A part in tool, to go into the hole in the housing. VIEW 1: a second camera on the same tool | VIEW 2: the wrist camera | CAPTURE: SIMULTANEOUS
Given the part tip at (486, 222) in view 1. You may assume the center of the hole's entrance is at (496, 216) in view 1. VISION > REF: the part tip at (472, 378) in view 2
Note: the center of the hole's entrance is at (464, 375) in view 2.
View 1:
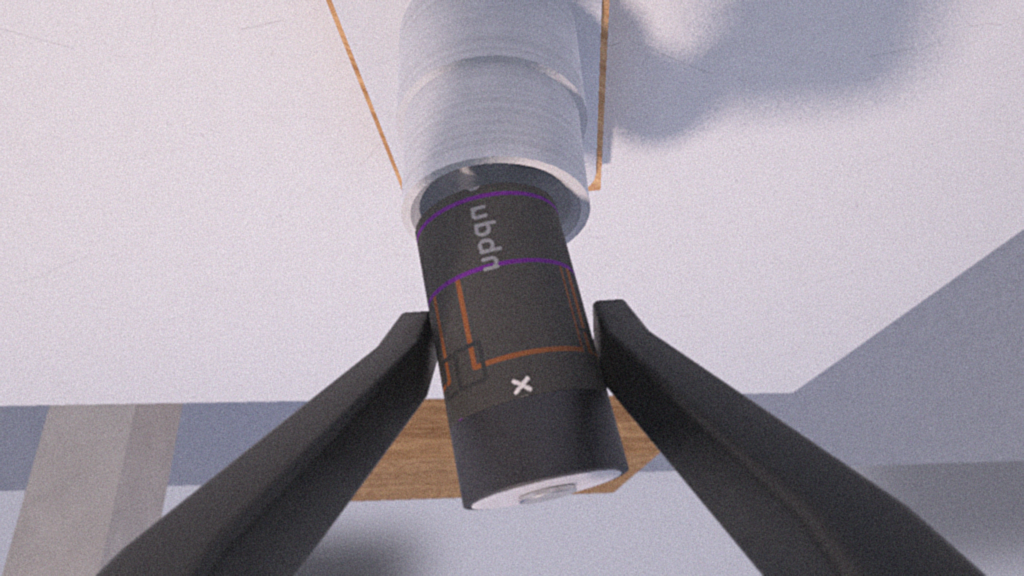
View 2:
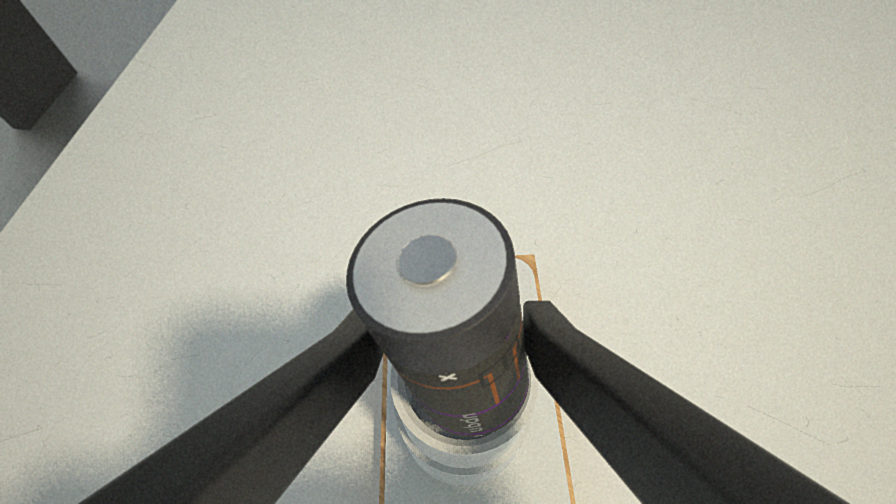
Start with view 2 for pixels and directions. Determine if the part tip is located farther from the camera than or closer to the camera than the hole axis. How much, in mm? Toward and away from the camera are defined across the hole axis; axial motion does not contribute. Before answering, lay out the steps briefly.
View 2: tip at (472, 378), hole at (464, 375)
View 1: tip at (486, 222), hole at (496, 216)
Let g be the gap along the axis, d the offset away from view 2's camera, and s the offset to the right in view 2
s ≈ 2.4 mm
In view 2 it looks -0.9 mm out along the axis: 0.3 g + 0.95 d - 0.03 s = -0.9
In view 1 it looks 1.2 mm out along the axis: 0.83 g + 0.56 d - 0.02 s = 1.2
Solving: g = 2.7 mm, d = -1.7 mm
Answer: closer, 1.7 mm
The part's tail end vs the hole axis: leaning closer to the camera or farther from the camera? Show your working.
Tip at (472, 378)
50 mm back along its center line: (439, 291)
If it were straight, that would be at (477, 304)
The difference has a component of 12.9 px farther from the camera
At about 4.36 px/mm, that's 12.9 / 4.36 = 3.0 mm
Its tail end leans asin(3.0 / 50) = 3° that way, so its tip points closer to the camera
Answer: farther
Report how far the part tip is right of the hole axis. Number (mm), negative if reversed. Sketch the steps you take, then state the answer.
Tip at (472, 378), hole at (464, 375)
Gap along the axis ≈ 2.7 mm
Pushed straight in, it lands at (471, 381)
Its miss has a component of 8.1 px right
Scale that way ≈ 3.36 px/mm
Offset = 8.1 / 3.36 = 2.4 mm
Answer: +2.4
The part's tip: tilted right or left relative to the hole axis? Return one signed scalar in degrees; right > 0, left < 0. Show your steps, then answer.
Tip at (472, 378)
50 mm back along its center line: (439, 291)
If it were straight, that would be at (477, 304)
The difference has a component of 39.3 px left
At about 4.84 px/mm, that's 39.3 / 4.84 = 8.1 mm
Its tail end leans asin(8.1 / 50) = 9° that way, so its tip points right
Answer: +9
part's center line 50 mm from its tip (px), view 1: (534, 435)
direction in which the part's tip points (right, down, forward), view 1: [-0.21, -0.89, 0.40]
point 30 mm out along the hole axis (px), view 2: (465, 337)
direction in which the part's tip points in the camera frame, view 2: [0.18, 0.58, 0.80]
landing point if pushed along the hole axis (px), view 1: (485, 213)
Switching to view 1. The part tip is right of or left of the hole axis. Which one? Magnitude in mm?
left, 2.4 mm
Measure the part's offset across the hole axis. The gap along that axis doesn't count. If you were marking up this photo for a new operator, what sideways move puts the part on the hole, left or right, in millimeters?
Right, 2.4 mm
